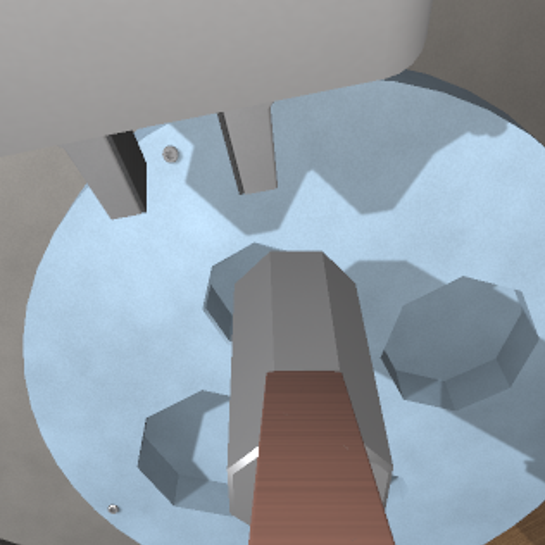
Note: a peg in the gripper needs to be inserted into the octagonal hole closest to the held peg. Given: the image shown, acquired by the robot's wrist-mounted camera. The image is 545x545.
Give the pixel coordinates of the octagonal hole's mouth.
(263, 301)

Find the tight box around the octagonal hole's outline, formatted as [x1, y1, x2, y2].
[206, 247, 319, 350]

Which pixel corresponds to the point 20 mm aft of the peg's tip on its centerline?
(297, 340)

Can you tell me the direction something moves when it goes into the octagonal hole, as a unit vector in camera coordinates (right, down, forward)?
[-0.01, -0.64, 0.77]

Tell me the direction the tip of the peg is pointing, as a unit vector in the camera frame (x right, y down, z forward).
[-0.02, -0.70, 0.71]

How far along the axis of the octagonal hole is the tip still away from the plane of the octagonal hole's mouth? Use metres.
0.0250 m

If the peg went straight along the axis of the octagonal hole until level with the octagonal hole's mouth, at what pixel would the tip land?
(291, 268)

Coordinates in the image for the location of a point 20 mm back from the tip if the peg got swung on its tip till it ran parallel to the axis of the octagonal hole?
(296, 335)

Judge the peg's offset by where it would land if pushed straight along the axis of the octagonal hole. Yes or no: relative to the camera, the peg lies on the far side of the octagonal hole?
No

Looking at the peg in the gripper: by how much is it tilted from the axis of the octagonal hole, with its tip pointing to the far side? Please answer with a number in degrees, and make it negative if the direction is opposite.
-5

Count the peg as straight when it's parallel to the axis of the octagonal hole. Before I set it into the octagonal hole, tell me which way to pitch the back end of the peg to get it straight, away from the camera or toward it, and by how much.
Toward the camera by 5°
